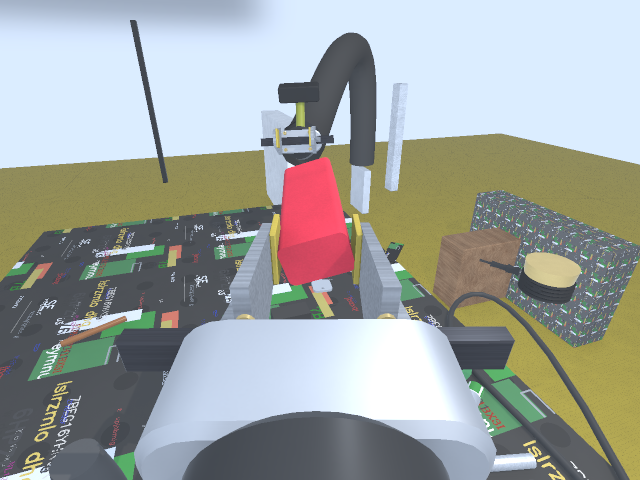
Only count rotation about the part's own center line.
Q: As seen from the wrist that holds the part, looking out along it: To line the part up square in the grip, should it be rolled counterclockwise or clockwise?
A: Clockwise
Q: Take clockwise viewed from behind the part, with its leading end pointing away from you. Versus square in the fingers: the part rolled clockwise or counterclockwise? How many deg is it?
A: 16.7 degrees counterclockwise
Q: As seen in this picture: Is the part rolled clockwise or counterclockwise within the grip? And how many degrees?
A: 16.7 degrees counterclockwise
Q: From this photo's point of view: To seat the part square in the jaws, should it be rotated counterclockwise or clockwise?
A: Clockwise
